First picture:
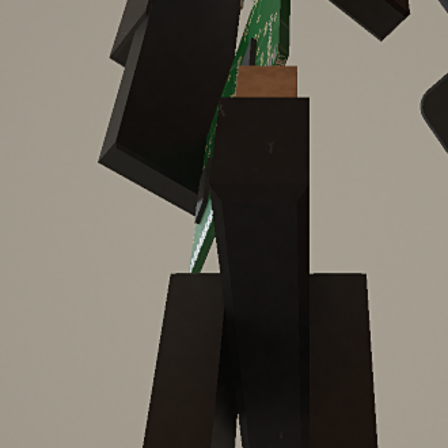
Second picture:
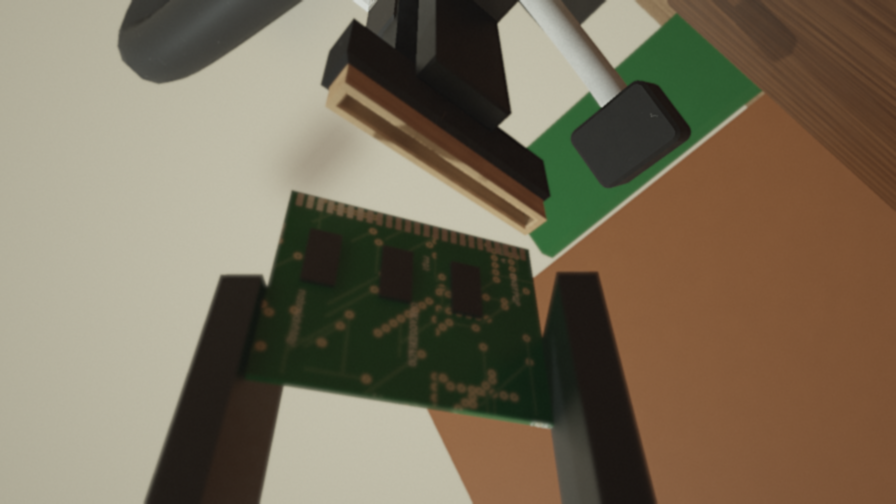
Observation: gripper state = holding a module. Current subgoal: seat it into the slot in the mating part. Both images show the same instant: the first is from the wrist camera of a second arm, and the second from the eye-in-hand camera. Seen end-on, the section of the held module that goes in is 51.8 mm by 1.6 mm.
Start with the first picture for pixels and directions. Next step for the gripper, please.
Roll the module 20 degrees clockwise, as seen from its back end. Move the module 7.2 mm right and 3.0 mm towards the camera. Then guide it straight in.

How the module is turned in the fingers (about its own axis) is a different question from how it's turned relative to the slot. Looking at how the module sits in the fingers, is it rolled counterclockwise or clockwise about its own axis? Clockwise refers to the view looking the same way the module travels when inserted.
Clockwise
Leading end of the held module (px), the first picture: (231, 184)
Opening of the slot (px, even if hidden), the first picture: (275, 231)
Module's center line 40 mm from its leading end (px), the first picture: (244, 45)
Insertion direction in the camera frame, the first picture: [0.00, 0.73, -0.68]
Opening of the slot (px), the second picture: (446, 168)
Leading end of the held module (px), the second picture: (415, 223)
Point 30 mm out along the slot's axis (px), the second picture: (448, 272)
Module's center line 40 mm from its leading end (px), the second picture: (410, 395)
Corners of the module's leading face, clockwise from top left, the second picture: (294, 189), (526, 247), (523, 252), (293, 195)
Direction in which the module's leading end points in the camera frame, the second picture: [-0.02, -0.74, 0.68]
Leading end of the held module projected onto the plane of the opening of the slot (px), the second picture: (417, 183)
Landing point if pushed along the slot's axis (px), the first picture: (225, 241)

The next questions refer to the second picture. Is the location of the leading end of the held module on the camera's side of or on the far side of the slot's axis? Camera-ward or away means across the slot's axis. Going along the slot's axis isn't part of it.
Far side

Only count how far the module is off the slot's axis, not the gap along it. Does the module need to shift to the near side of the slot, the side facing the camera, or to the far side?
near

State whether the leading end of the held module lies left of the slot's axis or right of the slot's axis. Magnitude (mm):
Left, 6.4 mm
